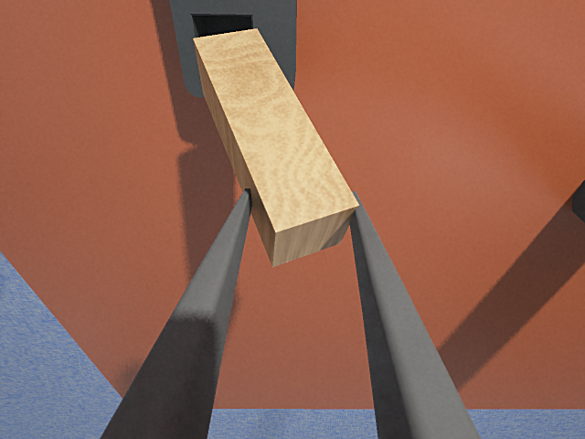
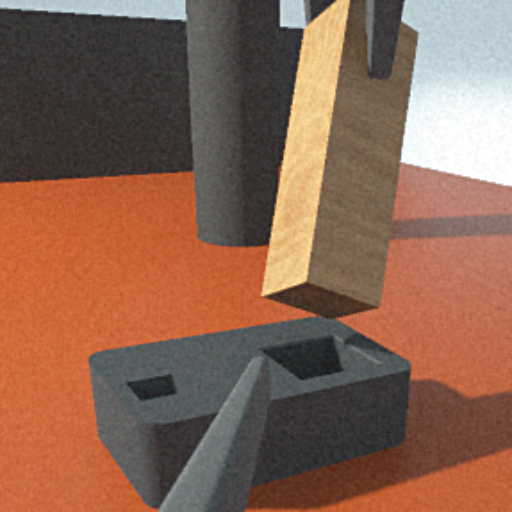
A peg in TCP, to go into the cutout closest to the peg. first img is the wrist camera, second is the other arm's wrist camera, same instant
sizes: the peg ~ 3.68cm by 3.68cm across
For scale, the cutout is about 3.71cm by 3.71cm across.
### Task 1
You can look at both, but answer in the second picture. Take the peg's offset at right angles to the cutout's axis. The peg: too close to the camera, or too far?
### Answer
Too far
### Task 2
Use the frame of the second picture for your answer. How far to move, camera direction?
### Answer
7 mm toward the camera.
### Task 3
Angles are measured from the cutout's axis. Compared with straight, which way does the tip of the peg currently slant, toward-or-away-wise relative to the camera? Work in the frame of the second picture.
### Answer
Toward the camera
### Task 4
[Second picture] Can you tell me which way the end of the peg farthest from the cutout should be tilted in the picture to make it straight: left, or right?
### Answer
Left
